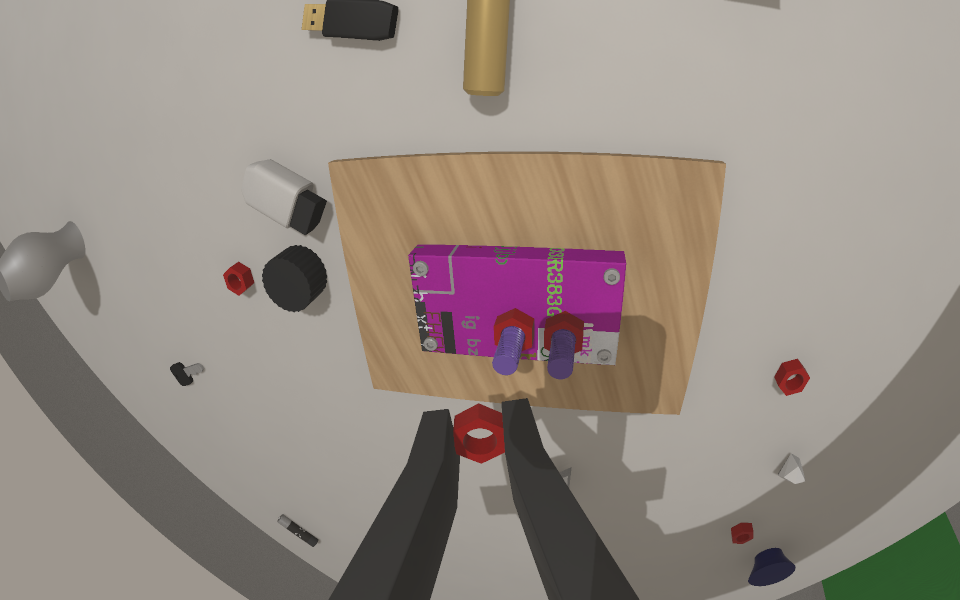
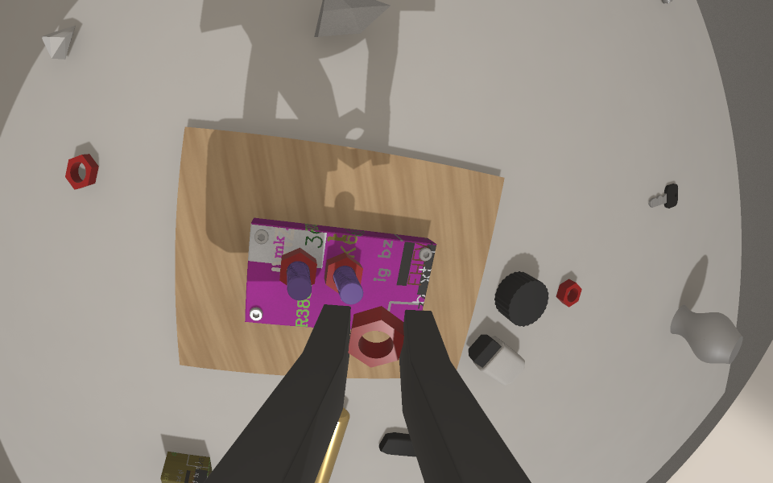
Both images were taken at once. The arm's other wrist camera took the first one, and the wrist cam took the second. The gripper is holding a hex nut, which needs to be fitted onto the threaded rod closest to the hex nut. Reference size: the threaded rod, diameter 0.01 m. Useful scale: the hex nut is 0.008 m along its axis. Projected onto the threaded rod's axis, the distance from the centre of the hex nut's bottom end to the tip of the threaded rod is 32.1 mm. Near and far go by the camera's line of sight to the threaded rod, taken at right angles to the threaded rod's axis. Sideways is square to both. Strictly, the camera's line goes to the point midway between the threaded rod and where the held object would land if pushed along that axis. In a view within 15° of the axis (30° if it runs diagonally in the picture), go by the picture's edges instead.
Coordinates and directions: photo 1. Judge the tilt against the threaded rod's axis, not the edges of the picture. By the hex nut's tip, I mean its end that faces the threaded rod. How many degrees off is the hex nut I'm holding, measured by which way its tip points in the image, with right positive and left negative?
-10°
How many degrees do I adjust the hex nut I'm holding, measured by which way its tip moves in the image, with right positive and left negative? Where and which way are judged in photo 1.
10°
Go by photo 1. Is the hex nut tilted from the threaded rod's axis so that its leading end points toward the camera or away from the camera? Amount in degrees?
Away, 11°
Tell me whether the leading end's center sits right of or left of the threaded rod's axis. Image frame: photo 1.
Left
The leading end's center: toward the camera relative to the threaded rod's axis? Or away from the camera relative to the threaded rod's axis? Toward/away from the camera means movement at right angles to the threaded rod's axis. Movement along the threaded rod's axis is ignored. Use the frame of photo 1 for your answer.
Away
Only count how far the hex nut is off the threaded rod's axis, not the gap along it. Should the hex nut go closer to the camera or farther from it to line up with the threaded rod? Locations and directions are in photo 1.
Closer
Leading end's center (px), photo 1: (480, 425)
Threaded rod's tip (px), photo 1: (504, 365)
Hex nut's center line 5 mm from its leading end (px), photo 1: (480, 435)
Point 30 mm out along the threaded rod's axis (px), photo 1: (488, 419)
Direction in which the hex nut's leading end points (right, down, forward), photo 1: [0.00, -0.36, 0.93]
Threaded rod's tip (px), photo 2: (351, 293)
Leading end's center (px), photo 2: (376, 329)
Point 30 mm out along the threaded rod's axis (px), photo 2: (366, 329)
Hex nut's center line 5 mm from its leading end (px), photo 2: (376, 338)
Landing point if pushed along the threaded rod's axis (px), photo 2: (358, 291)
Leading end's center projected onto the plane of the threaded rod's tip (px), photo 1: (498, 367)
